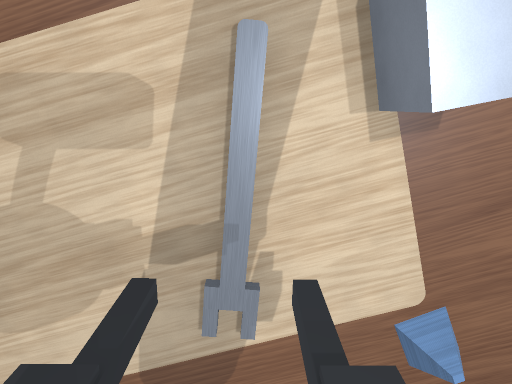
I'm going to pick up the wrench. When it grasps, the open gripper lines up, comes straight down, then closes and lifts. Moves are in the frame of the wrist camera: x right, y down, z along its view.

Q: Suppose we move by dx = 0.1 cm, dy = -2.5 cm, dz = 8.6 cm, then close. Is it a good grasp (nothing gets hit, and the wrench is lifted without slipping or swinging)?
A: No

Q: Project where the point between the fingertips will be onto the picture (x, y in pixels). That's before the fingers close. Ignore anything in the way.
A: (239, 214)

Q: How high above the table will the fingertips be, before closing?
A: 1.4 cm

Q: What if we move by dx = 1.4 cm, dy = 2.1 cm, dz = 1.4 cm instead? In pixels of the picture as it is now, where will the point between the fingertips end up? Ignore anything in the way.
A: (260, 327)

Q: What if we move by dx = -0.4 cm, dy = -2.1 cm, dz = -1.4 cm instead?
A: (211, 242)

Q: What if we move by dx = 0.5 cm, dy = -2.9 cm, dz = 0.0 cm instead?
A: (237, 218)

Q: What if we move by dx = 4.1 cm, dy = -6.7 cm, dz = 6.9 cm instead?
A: (302, 148)
